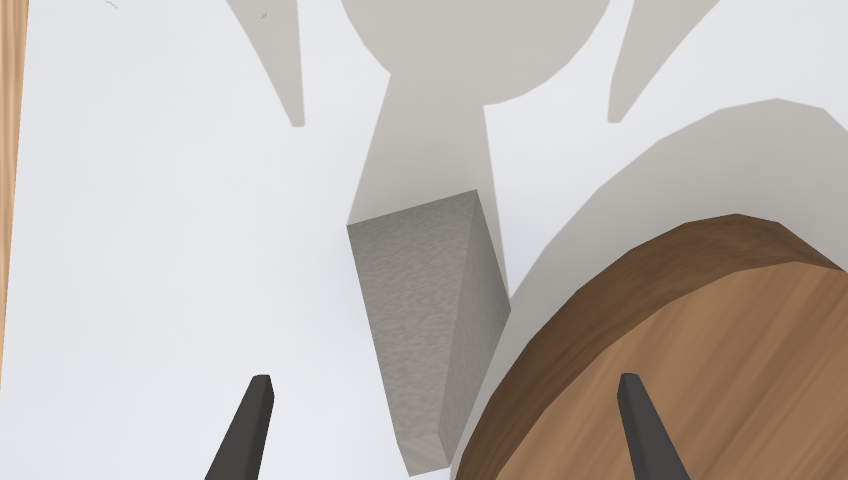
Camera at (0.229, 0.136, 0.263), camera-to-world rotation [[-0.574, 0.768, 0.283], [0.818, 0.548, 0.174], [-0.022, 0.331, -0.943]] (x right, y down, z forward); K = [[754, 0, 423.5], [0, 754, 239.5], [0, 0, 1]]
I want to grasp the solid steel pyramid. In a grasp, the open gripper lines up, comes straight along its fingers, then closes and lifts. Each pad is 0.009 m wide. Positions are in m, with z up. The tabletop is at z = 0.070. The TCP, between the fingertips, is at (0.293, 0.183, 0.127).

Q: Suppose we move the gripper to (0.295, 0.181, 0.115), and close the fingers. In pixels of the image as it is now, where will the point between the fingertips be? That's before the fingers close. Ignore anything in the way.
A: (433, 360)

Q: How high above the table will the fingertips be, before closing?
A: 0.045 m

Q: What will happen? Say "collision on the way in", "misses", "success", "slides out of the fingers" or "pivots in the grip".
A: success

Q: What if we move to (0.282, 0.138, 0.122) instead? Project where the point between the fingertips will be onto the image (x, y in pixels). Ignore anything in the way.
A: (291, 216)

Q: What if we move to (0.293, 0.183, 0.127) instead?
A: (447, 387)

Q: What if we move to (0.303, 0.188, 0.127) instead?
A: (438, 434)
